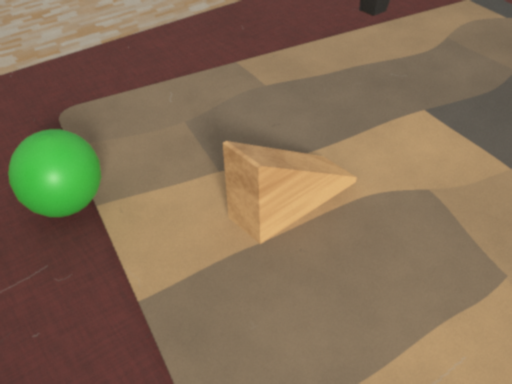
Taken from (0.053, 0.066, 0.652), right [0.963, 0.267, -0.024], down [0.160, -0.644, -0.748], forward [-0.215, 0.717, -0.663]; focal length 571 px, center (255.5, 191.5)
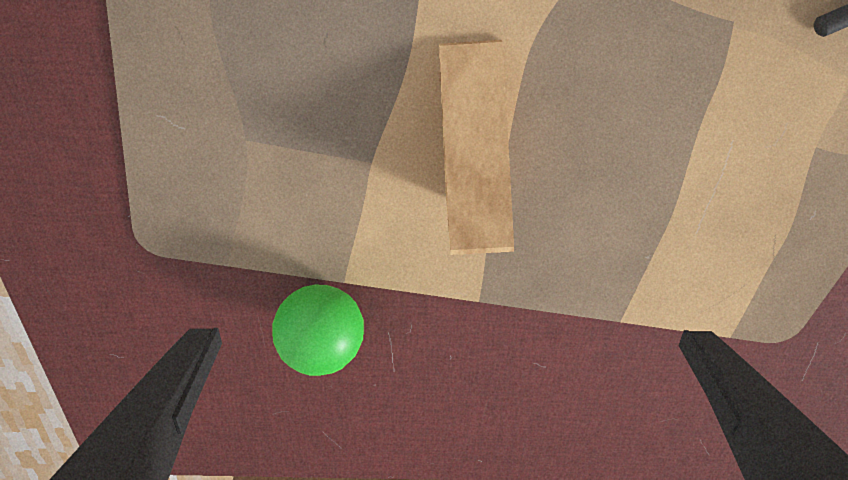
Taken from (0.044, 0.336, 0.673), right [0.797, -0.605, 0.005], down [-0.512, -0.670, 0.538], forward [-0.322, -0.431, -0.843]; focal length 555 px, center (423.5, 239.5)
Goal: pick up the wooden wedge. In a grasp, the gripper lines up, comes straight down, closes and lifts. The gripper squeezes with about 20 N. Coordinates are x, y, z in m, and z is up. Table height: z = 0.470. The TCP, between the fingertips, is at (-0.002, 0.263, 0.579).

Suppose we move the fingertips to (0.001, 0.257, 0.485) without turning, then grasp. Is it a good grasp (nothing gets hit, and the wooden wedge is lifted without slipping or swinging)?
Yes.

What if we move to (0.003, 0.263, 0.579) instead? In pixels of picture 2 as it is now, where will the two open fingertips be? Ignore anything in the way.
(237, 323) and (703, 326)

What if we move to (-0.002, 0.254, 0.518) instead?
(300, 224) and (618, 226)
